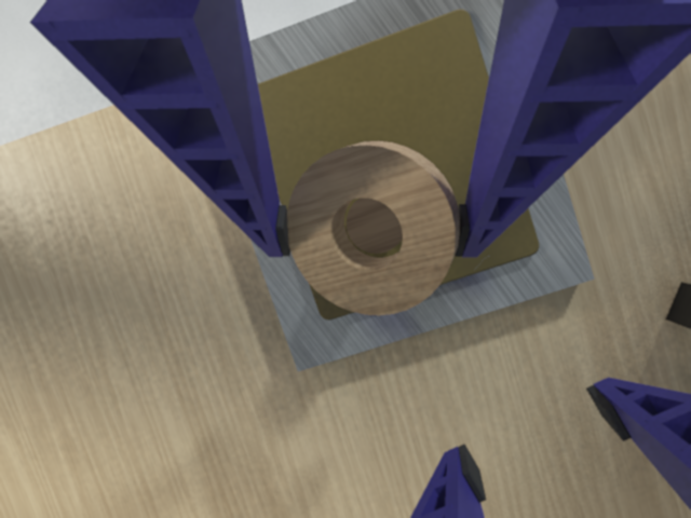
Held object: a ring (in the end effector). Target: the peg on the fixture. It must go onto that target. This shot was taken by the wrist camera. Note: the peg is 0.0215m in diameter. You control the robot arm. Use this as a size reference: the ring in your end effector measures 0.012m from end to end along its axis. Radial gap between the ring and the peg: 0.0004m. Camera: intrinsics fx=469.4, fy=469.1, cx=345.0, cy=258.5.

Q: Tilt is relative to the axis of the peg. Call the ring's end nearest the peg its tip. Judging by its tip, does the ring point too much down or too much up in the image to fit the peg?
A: up
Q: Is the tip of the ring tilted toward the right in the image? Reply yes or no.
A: yes
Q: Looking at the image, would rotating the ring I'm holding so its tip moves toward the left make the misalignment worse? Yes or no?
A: No
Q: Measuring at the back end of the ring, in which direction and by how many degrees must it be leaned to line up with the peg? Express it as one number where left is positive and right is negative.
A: -16°
